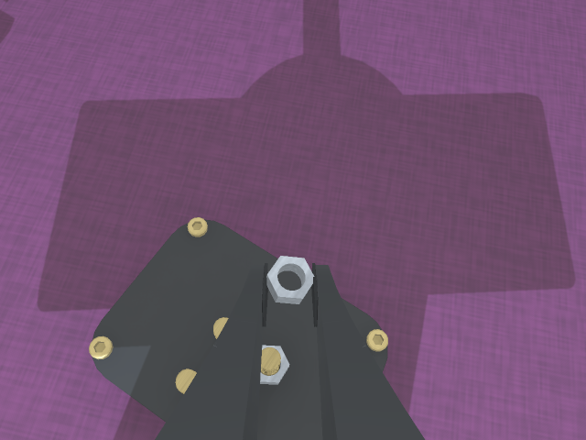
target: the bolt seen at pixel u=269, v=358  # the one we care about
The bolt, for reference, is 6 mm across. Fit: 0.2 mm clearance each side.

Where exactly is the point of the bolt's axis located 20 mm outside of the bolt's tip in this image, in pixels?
(270, 343)
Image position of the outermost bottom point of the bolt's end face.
(269, 370)
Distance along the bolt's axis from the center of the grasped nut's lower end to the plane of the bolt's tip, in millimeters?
Unclear when looking along the axis: probably 12 to 26 mm. A look from the side would settle it.
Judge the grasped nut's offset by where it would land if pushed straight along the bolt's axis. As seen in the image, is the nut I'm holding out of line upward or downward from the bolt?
upward
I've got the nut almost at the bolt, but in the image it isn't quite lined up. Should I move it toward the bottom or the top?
bottom
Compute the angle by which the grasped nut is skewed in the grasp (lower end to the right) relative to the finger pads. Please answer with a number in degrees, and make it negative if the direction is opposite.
-9
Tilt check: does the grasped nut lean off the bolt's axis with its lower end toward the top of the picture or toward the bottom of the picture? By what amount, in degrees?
0 deg
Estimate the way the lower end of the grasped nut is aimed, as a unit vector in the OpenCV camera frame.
[-0.16, 0.42, 0.90]
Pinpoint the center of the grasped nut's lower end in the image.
(288, 283)
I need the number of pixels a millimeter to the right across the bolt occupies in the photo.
3.9
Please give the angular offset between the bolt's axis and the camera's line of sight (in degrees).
9 deg
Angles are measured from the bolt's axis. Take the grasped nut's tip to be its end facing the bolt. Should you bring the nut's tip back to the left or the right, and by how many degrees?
The right, 6°
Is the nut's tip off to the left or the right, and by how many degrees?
The left, 6°
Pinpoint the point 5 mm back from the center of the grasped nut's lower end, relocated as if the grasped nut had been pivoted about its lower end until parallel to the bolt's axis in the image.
(289, 276)
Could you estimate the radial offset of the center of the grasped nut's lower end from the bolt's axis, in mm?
14.5 mm
